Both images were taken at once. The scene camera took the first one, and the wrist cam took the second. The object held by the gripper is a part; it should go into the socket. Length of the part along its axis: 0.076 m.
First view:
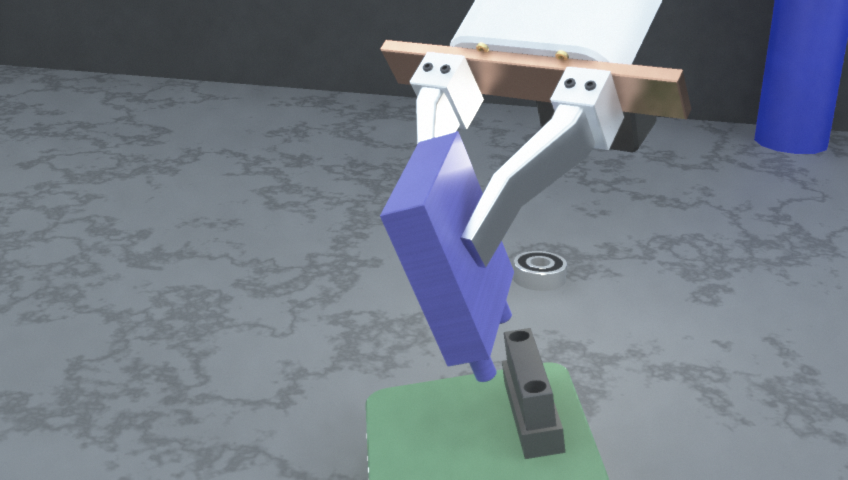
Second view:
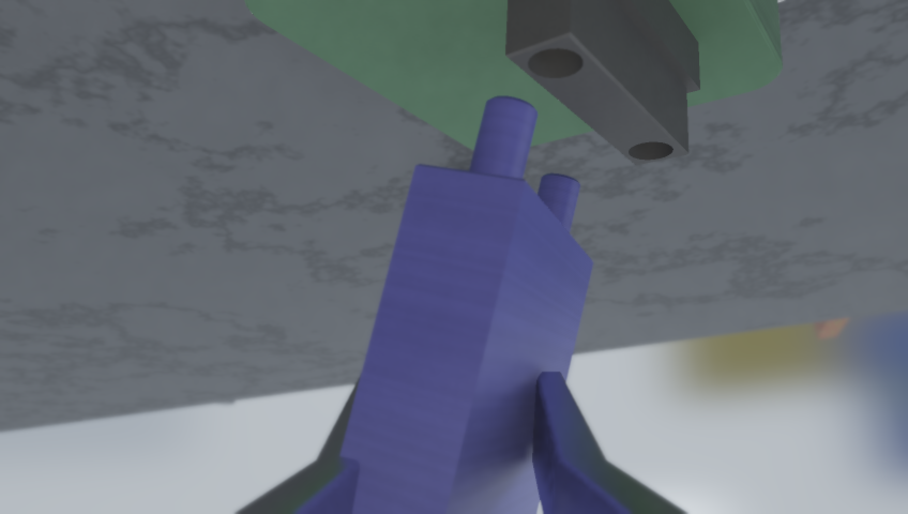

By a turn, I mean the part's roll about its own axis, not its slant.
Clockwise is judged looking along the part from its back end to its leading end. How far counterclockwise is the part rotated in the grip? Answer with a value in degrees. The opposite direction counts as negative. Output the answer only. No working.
20.4
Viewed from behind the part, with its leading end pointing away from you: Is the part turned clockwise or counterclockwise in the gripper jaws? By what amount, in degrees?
Counterclockwise, 20.4°
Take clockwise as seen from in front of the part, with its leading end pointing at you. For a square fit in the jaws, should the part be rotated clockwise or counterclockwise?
Counterclockwise
